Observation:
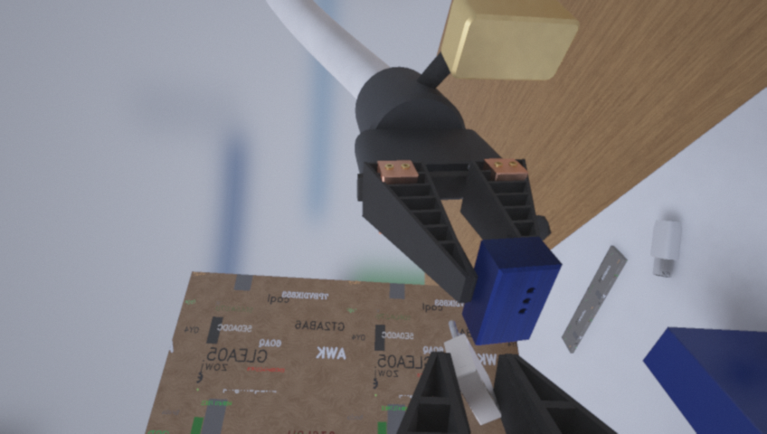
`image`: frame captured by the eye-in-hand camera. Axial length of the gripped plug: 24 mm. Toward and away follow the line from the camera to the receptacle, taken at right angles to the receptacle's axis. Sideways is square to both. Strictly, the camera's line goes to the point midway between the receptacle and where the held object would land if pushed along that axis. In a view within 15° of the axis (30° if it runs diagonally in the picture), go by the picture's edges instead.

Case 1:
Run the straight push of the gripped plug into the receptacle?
No. Swing the gripped plug's rear end 19° further from the camera, pivoting on its tip. Twist it 31° clockwise, as seen from its rear end. Shift the gripped plug 24 mm to the right and 15 mm further from the camera. Then guide it straight in.
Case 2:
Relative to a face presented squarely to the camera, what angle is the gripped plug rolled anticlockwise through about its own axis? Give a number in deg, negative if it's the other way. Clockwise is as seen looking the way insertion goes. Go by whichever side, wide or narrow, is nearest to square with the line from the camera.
11
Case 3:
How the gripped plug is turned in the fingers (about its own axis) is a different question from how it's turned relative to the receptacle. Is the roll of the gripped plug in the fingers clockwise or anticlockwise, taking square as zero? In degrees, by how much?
Anticlockwise, 31°
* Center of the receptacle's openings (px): (526, 301)
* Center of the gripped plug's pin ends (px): (459, 335)
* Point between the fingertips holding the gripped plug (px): (471, 373)
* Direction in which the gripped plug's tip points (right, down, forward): [0.00, -0.31, 0.95]
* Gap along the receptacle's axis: 11 mm
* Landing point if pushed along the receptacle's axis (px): (447, 307)
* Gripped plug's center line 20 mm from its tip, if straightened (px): (484, 399)
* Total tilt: 19°
